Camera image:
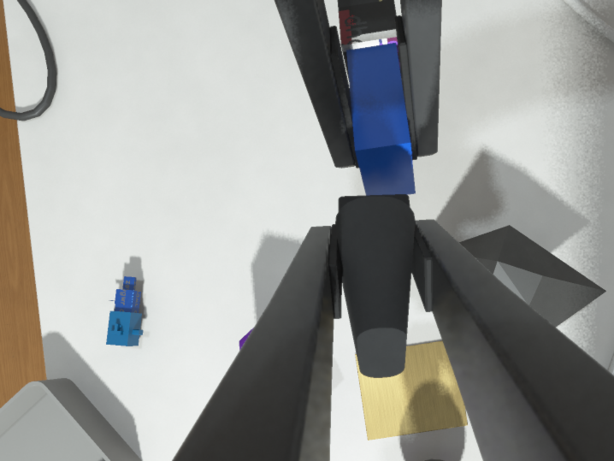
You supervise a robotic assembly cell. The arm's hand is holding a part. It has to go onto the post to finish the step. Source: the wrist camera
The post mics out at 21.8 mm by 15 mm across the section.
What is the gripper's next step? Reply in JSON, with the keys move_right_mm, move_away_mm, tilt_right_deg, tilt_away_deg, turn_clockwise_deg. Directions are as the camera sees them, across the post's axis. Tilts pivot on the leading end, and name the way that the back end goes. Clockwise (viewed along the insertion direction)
{"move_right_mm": 5.3, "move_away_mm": -7.8, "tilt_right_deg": 1, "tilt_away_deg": 8, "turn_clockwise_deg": -7}
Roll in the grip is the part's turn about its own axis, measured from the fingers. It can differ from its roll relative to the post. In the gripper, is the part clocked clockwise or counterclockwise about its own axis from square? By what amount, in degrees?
0°
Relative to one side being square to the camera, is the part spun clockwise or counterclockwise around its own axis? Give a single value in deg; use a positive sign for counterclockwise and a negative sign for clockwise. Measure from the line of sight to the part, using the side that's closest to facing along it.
-1
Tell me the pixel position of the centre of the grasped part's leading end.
[374, 227]
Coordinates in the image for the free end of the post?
[387, 173]
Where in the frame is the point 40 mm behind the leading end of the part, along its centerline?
[381, 349]
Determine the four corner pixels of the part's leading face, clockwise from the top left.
[337, 195], [409, 193], [405, 255], [344, 257]
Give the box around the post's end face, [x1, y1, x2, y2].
[355, 142, 415, 200]
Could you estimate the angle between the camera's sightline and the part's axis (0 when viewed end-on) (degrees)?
47°
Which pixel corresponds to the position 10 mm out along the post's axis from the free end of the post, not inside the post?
[390, 202]
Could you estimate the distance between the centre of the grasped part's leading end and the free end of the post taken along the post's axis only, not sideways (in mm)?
12.5 mm
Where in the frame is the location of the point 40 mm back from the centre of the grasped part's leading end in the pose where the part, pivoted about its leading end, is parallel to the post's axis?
[387, 358]
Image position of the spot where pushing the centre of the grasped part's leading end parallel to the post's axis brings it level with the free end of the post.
[371, 192]
